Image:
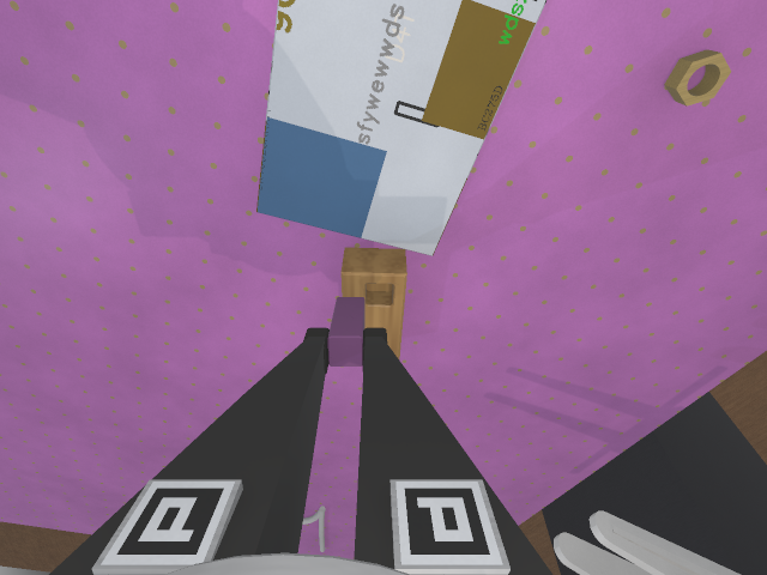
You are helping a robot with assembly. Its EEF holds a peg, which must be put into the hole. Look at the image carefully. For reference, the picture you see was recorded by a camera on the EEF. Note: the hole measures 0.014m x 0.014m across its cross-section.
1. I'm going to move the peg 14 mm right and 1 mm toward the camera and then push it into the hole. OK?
No. Tilt the peg's tail end 17 deg away from the camera, pivoting on its tip. Then make that move, and push it straight in.
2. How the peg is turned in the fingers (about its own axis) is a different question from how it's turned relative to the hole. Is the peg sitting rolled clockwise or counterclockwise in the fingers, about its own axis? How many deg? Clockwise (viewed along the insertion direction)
0 deg
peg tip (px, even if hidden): (350, 309)
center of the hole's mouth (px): (379, 295)
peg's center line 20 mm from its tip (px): (348, 328)
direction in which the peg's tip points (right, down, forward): [0.00, -0.36, 0.93]
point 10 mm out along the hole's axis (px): (379, 308)
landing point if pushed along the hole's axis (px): (352, 295)
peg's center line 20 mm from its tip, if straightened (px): (347, 339)
